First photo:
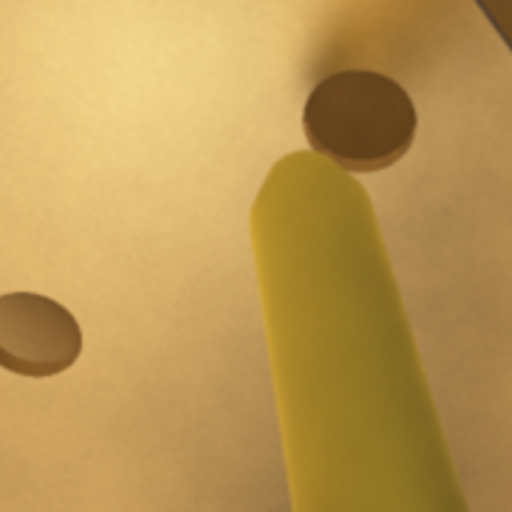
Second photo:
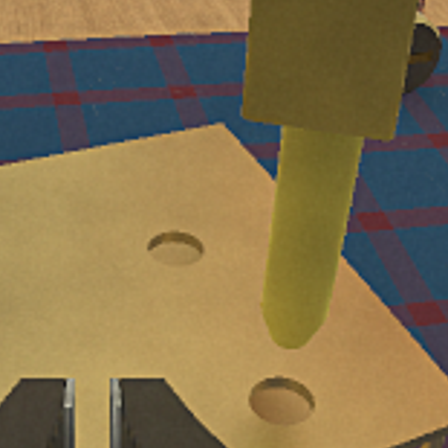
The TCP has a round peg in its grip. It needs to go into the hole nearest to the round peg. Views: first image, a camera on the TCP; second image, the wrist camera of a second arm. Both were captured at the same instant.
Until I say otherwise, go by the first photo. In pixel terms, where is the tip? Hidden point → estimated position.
(303, 184)
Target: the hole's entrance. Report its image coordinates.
(359, 122)
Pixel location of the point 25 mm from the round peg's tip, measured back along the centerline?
(330, 298)
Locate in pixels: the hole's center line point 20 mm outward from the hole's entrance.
(351, 199)
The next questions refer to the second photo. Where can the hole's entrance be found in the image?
(281, 400)
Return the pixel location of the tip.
(290, 331)
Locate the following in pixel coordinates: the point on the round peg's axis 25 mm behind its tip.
(303, 254)
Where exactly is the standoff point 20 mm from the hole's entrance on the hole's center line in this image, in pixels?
(294, 333)
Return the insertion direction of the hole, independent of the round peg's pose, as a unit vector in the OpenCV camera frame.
[0.00, 0.82, 0.57]
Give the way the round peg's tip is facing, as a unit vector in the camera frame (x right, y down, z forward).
[0.05, 0.70, 0.71]
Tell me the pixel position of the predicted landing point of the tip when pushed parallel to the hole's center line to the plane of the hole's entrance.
(281, 381)
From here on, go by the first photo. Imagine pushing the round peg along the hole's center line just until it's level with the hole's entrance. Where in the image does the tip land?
(313, 128)
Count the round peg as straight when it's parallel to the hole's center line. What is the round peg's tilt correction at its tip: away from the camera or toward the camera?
The tip needs 1.8° toward the camera.
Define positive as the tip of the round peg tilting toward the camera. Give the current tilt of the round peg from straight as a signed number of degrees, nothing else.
-1.8
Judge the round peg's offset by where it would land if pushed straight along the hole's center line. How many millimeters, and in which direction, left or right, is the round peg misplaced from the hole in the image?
5.8 mm, left
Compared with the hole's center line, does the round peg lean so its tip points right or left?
Left
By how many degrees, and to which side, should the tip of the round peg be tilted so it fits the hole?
10.8° to the right
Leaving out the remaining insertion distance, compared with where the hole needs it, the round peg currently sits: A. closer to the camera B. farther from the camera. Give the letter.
B
